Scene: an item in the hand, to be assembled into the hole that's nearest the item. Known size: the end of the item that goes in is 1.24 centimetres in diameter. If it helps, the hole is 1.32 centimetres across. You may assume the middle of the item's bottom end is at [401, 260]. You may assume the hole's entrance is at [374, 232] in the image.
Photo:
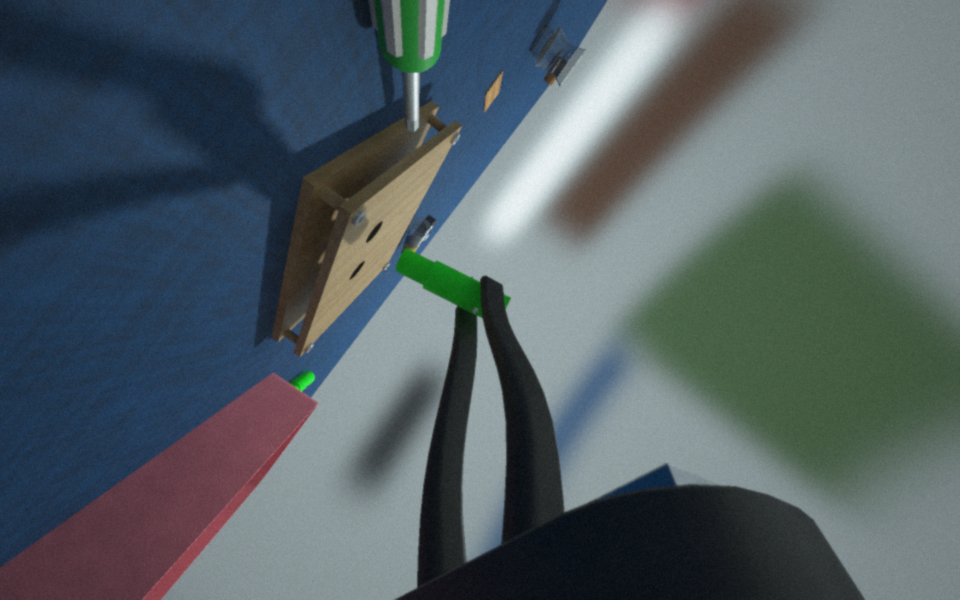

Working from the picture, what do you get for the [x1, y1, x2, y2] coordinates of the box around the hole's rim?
[365, 221, 382, 243]
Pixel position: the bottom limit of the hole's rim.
[366, 242]
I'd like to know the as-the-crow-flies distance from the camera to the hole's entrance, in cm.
19.2 cm
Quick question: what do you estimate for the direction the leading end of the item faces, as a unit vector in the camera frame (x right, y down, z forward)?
[-0.89, -0.45, 0.02]
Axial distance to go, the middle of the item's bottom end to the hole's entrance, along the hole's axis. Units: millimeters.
18.9 mm
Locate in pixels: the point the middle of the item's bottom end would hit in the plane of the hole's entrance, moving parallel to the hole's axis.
[368, 235]
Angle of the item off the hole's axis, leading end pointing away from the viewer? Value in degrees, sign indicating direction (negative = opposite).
+9
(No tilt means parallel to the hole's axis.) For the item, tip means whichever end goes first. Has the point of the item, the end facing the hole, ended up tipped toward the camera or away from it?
Away from it
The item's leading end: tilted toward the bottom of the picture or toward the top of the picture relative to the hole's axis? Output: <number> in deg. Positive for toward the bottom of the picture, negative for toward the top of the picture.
+10
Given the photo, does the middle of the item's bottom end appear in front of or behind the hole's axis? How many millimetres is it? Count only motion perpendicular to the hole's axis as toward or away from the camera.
Hard to tell from this view: somewhere between 9.0 mm in front and 1.0 mm behind. I'd look again from closer, or from another side.
